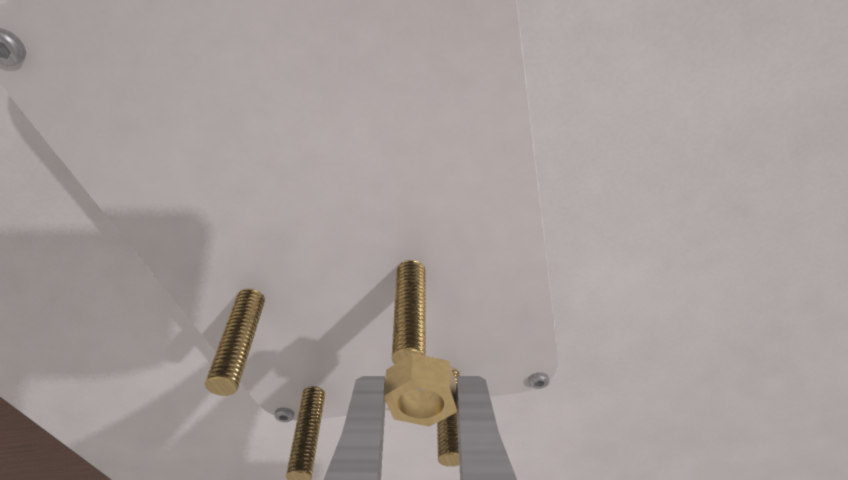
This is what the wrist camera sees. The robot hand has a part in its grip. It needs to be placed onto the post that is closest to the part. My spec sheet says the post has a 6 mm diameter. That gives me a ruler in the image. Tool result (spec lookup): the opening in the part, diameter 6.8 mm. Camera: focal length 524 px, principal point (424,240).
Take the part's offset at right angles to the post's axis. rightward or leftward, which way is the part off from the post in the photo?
rightward
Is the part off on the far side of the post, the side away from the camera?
No
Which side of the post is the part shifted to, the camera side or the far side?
The camera side, 6.6 mm.
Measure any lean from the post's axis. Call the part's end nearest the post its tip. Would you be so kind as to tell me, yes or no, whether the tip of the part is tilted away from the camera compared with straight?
Yes
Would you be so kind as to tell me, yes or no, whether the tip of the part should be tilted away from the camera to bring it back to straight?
No
